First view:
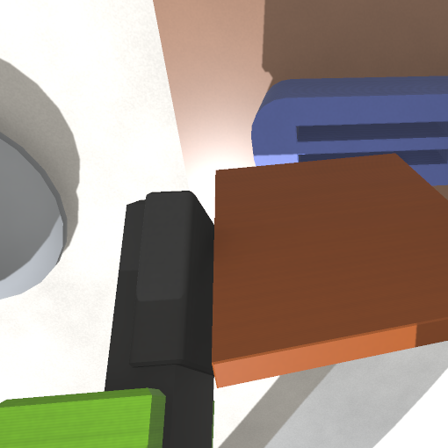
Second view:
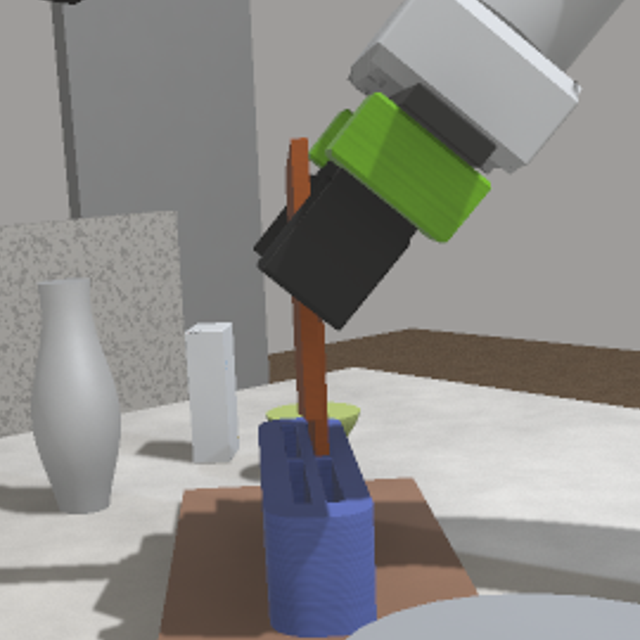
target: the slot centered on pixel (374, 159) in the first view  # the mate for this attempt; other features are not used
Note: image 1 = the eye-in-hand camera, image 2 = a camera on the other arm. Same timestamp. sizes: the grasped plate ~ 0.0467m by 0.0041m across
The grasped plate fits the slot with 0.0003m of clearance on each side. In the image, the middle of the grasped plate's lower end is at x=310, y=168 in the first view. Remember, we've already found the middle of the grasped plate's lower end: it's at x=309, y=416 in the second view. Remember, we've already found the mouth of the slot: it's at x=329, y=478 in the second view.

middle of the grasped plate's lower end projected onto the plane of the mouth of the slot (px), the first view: x=310, y=143
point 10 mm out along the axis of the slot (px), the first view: x=378, y=170
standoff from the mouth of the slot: 23.1 mm
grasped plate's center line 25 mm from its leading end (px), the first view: x=329, y=206
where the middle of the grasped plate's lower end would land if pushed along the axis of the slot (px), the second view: x=312, y=498

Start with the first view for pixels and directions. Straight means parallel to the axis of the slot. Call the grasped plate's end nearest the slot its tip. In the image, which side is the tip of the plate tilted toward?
Left

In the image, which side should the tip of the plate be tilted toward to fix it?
Right

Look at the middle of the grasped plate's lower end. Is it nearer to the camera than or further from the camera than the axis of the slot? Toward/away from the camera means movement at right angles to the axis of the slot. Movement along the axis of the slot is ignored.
nearer

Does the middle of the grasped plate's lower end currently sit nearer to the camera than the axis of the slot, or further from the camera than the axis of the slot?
nearer
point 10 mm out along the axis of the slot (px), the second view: x=328, y=445
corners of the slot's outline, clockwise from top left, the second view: x=315, y=458, x=331, y=458, x=345, y=501, x=327, y=502
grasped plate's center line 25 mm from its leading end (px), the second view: x=304, y=323

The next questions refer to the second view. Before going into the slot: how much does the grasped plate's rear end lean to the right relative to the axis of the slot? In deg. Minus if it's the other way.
-1

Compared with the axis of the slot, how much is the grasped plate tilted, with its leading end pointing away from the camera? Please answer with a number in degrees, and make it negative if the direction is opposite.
-10

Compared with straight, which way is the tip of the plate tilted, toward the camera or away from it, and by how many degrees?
Toward the camera, 10°
